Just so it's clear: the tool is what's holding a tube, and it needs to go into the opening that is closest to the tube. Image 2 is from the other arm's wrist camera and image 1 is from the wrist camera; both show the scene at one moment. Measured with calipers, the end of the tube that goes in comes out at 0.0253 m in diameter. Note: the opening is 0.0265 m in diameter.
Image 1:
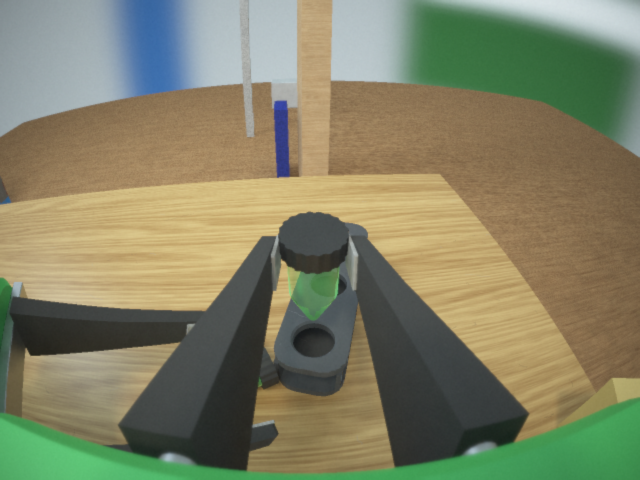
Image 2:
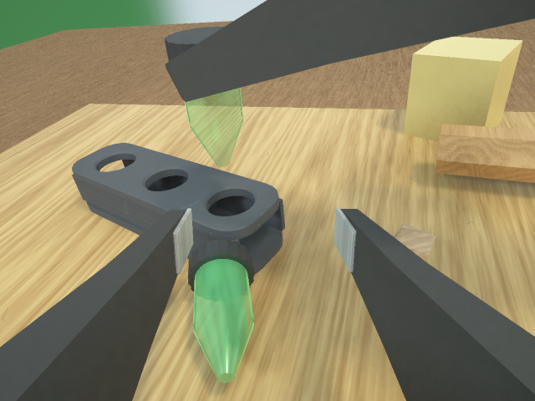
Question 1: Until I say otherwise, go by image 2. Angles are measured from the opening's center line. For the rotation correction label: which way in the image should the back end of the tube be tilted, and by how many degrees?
Left, 2°
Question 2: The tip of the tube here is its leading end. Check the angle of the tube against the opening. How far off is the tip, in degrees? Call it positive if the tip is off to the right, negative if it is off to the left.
-2°
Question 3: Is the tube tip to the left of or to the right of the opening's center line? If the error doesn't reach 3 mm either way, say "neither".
neither
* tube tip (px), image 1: (313, 316)
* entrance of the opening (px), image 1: (313, 338)
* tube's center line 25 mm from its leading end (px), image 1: (313, 286)
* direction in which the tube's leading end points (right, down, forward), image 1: [-0.01, 0.79, 0.61]
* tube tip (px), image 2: (223, 163)
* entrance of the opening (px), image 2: (230, 200)
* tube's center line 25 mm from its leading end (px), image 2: (215, 117)
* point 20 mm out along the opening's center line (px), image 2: (224, 167)
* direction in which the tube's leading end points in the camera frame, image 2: [0.07, 0.81, 0.58]
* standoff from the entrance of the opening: 22.6 mm
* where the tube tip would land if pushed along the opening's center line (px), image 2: (229, 200)
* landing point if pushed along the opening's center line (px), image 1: (313, 338)
